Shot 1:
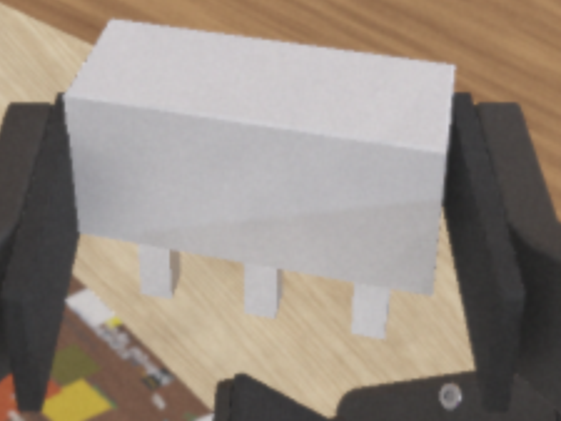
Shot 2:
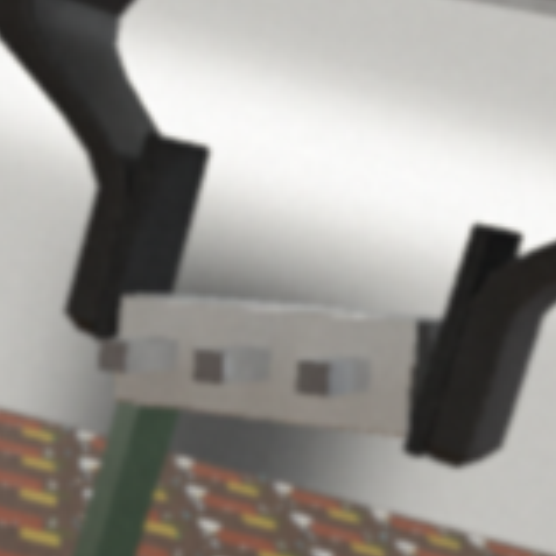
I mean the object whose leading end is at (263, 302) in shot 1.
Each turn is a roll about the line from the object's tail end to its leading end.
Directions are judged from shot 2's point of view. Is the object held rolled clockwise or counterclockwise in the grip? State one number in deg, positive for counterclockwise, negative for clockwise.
+12.6

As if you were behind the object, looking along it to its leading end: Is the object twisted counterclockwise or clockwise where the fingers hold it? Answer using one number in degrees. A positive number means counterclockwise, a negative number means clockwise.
-12.6
